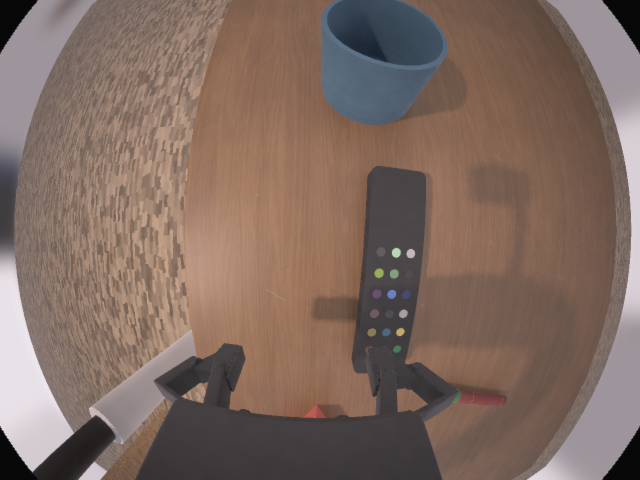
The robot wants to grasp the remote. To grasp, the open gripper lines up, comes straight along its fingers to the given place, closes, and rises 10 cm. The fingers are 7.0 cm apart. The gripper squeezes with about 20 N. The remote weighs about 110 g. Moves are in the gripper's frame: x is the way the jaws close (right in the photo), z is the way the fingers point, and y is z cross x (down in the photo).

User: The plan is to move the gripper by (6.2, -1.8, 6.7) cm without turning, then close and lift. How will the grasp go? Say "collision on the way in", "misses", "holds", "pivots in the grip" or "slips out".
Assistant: holds

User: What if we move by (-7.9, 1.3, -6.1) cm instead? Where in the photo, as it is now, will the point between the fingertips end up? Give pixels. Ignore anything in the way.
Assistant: (145, 428)

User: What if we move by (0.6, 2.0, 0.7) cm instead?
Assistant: (316, 369)
